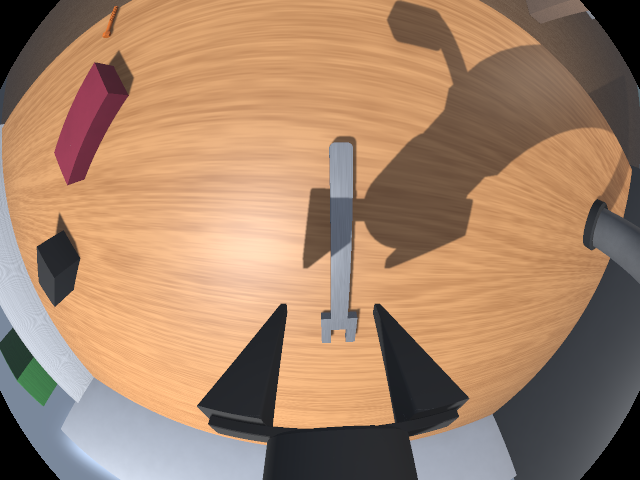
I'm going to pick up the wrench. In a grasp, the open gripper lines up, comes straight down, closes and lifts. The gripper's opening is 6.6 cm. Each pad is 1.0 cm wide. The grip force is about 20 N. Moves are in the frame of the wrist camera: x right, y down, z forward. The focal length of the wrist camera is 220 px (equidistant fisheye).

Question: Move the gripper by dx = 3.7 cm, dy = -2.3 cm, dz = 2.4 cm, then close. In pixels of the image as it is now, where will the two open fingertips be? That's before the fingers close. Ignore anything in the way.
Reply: [334, 273] and [407, 272]

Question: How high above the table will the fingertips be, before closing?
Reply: 0.6 cm

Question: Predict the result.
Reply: A finger hits the wrench on the way in.

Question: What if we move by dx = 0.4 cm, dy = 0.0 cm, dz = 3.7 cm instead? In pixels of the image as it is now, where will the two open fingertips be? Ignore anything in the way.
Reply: [296, 295] and [368, 295]
